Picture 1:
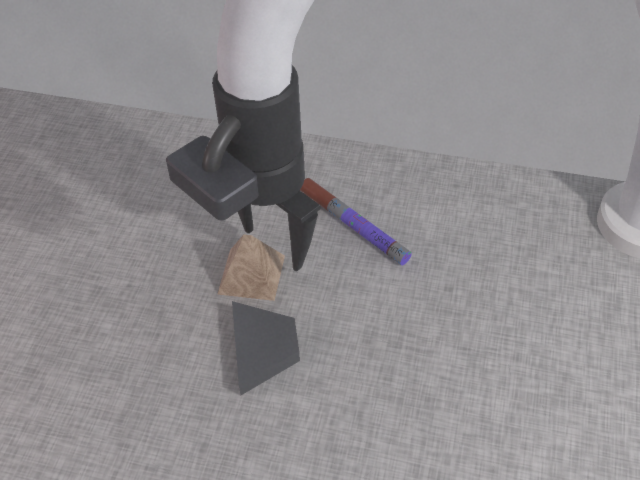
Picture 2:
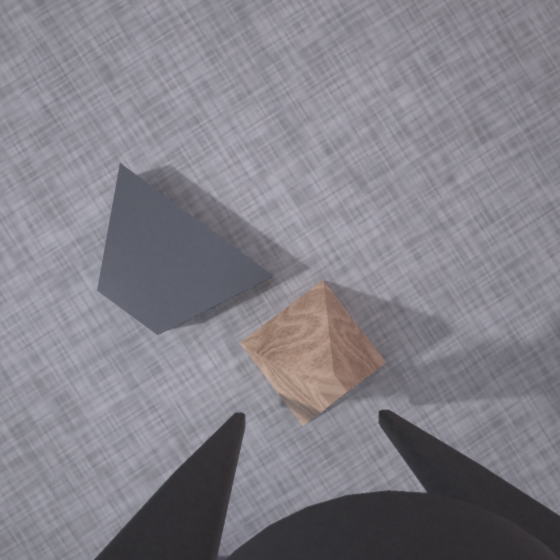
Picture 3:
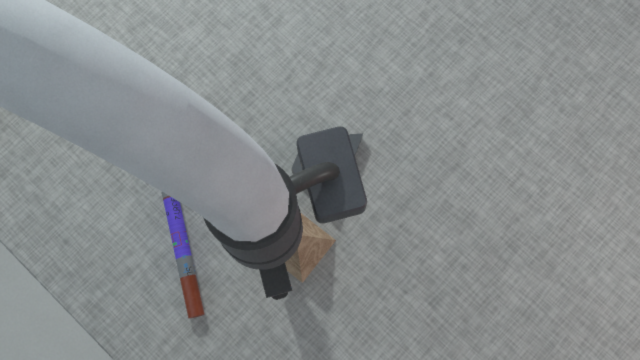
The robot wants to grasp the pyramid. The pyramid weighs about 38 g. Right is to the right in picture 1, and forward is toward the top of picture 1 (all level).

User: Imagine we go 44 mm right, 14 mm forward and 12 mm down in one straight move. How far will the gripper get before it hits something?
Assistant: All the way
